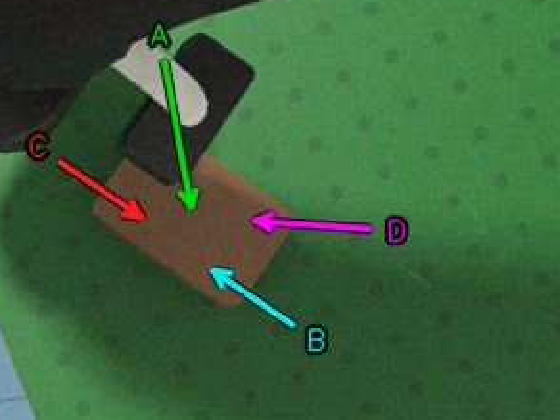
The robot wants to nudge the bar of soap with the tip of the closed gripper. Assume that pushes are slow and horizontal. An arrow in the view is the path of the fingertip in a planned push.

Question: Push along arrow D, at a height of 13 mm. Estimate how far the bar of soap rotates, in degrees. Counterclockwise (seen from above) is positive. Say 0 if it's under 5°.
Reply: 0

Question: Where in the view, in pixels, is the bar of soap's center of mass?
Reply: [191, 216]

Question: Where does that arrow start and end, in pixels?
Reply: From [369, 228] to [255, 221]
